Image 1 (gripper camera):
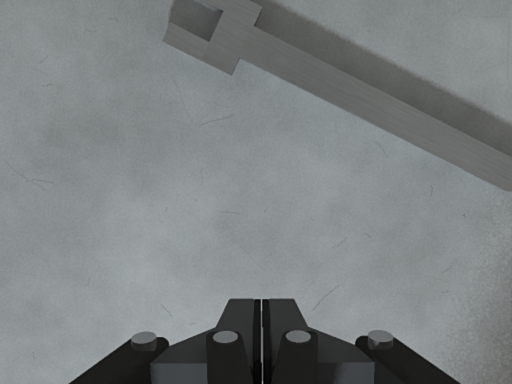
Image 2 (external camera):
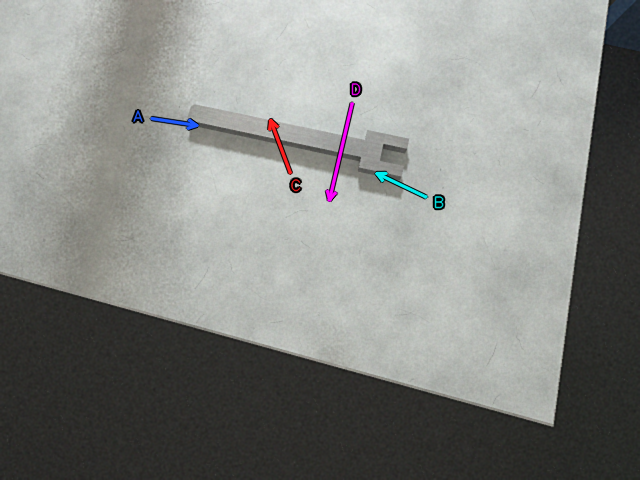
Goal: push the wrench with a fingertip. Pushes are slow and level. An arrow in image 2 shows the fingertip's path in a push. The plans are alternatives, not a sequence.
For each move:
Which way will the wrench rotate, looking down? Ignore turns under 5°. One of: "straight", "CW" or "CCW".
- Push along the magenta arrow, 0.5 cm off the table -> CW
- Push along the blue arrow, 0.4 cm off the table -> straight
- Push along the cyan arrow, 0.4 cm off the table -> straight
